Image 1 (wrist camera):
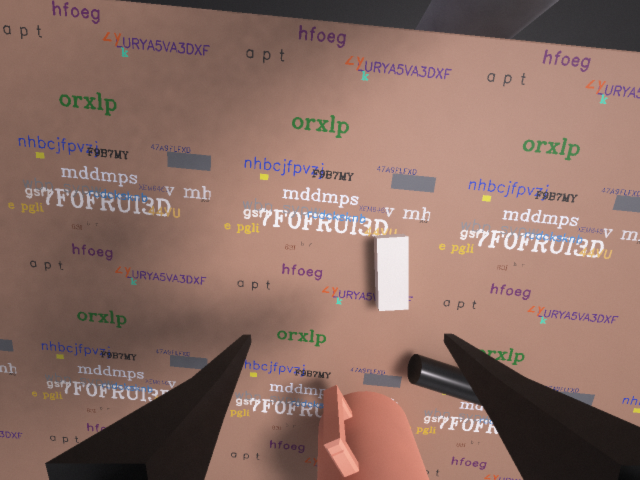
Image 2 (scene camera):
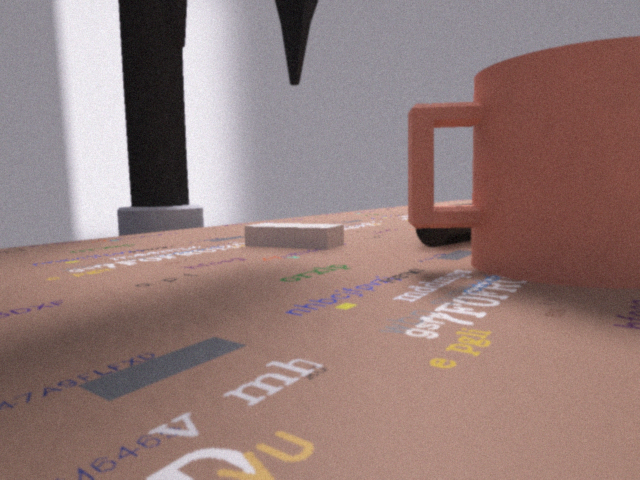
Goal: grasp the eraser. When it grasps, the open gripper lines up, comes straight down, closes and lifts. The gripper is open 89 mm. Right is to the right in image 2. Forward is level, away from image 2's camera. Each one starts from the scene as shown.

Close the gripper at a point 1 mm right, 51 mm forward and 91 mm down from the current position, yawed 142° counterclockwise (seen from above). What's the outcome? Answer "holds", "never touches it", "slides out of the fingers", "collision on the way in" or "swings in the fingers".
slides out of the fingers

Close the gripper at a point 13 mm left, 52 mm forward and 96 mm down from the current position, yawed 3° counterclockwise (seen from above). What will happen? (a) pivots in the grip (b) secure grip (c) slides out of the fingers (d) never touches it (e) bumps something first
d

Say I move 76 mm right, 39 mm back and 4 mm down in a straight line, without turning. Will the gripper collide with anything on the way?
No.

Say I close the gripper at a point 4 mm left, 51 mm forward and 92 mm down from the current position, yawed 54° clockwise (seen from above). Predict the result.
It slips out as the fingers close.

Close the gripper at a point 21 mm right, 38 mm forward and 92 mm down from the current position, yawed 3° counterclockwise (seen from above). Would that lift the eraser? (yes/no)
yes

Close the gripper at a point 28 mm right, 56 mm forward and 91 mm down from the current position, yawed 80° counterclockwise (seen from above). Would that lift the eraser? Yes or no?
No

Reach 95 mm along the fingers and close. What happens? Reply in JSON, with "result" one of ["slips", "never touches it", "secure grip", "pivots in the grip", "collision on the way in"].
{"result": "collision on the way in"}

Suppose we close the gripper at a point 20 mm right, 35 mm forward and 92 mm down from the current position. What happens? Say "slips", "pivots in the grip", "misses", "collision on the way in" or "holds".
holds

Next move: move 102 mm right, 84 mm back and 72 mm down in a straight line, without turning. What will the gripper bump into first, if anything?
The mug

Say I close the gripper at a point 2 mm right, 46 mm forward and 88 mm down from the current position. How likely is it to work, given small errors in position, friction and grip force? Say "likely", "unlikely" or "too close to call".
too close to call

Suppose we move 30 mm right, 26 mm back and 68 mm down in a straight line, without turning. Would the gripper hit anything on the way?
No

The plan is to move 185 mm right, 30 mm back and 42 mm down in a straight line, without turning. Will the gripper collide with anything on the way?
Yes.

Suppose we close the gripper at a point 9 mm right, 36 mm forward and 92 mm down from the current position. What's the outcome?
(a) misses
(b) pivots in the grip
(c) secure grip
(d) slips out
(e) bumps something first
c

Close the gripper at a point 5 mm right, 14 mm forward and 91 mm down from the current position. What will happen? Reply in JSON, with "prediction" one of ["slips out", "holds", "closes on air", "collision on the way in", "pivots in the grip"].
{"prediction": "holds"}
